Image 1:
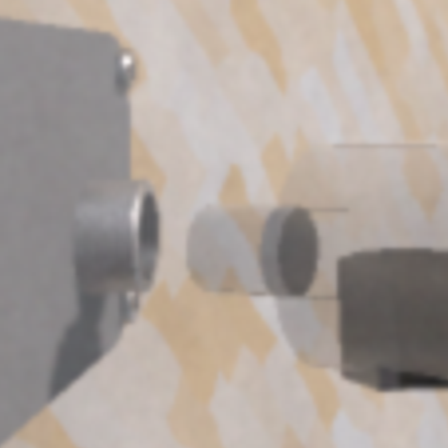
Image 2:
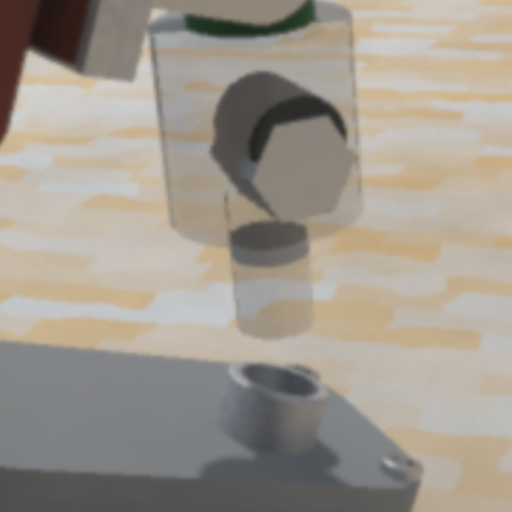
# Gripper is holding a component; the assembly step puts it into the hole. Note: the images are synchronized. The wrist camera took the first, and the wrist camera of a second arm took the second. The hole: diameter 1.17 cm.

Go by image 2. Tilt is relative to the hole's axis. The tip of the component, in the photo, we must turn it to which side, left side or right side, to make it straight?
left
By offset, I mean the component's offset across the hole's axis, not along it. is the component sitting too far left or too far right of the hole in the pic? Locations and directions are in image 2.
too far left
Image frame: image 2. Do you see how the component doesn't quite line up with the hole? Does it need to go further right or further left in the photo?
It needs to go further right.
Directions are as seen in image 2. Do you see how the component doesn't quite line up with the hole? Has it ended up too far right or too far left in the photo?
It's ended up too far left.
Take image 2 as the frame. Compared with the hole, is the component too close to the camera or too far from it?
Too close
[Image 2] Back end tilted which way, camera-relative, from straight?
Toward the camera.
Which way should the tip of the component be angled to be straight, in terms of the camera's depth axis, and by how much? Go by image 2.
Toward the camera, 11°
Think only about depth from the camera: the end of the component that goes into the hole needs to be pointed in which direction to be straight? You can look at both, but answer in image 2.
Toward the camera
